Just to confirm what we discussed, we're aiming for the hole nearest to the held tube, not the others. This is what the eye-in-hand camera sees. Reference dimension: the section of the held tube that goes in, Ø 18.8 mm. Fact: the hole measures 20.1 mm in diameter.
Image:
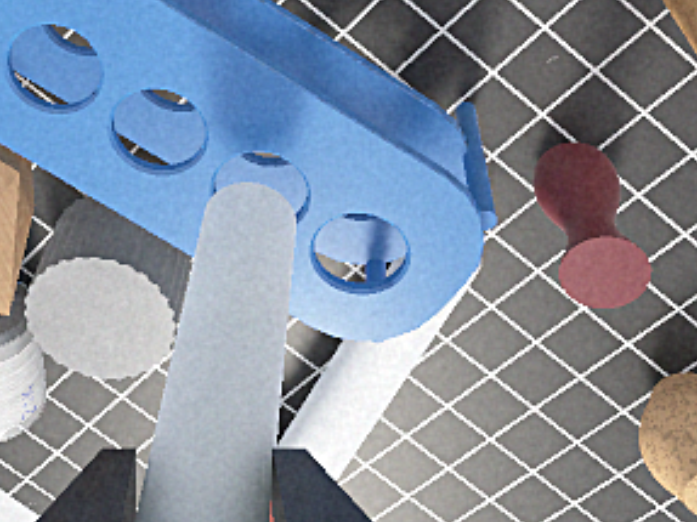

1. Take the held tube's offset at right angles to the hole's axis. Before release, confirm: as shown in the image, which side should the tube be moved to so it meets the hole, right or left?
Right
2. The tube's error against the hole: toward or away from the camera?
Toward
